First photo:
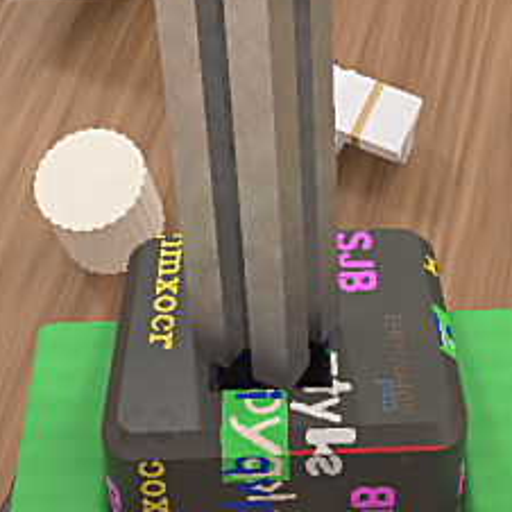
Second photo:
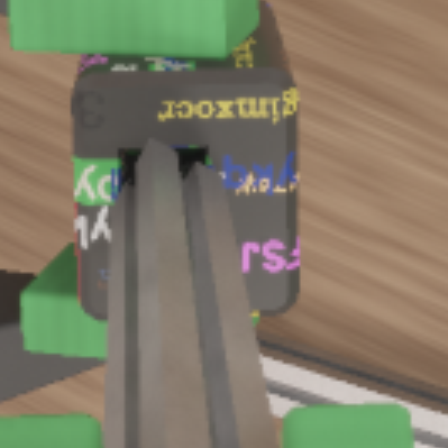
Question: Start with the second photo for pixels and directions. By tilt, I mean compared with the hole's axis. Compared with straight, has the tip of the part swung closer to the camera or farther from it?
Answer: farther
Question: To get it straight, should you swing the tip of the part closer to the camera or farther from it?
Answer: closer
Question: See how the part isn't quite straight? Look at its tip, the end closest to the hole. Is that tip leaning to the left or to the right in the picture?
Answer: Left
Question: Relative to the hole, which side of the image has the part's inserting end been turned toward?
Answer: Left
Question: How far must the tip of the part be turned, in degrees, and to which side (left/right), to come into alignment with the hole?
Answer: 2 degrees, right
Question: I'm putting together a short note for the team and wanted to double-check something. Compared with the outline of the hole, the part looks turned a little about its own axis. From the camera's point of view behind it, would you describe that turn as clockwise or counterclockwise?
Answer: Clockwise
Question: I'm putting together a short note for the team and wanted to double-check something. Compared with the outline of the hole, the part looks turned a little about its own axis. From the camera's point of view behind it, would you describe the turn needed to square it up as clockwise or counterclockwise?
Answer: Counterclockwise
